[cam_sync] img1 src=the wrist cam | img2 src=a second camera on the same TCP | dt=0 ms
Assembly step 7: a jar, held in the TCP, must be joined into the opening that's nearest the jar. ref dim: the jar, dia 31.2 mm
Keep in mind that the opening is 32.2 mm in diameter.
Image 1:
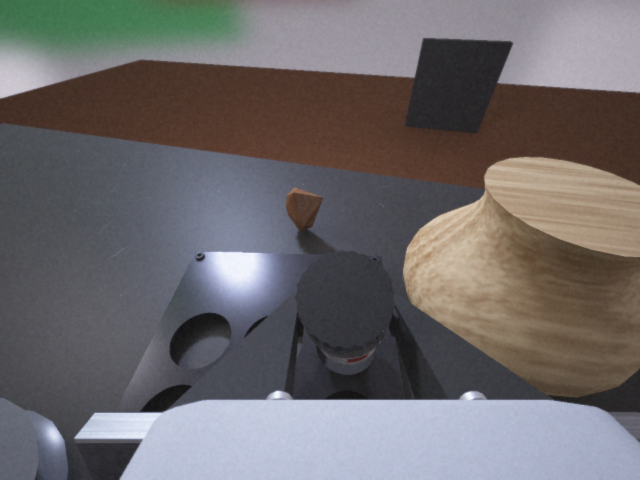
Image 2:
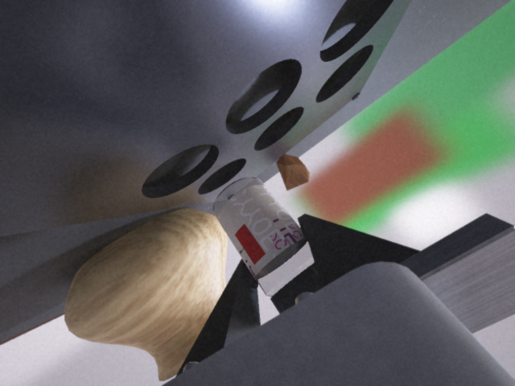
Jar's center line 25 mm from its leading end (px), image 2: (262, 231)
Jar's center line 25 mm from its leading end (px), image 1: (346, 321)
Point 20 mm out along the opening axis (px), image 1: (348, 324)
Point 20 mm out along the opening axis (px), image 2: (244, 205)
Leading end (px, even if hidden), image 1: (347, 331)
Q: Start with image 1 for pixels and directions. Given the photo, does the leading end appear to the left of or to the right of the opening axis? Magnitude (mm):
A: 0.0 mm
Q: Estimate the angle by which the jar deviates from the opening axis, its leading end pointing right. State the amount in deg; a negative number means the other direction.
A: 2
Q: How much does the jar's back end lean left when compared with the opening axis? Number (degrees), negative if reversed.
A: 2
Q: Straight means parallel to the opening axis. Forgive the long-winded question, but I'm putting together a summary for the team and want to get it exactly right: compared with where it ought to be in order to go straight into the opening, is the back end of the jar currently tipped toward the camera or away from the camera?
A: Toward
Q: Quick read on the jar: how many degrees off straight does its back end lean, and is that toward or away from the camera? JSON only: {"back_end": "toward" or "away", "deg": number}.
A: {"back_end": "toward", "deg": 19}
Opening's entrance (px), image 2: (222, 177)
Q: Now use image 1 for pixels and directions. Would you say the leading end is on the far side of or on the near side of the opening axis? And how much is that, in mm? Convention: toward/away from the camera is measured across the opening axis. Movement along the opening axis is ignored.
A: 0.1 mm to the near side
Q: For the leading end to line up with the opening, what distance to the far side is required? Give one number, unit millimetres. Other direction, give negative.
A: 0.1
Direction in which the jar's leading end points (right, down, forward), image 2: [-0.56, -0.70, 0.43]
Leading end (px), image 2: (236, 195)
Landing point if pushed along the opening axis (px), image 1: (345, 343)
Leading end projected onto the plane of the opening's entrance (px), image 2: (222, 177)
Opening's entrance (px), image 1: (345, 343)
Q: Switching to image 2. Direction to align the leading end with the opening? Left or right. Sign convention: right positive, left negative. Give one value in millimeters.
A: 0.0
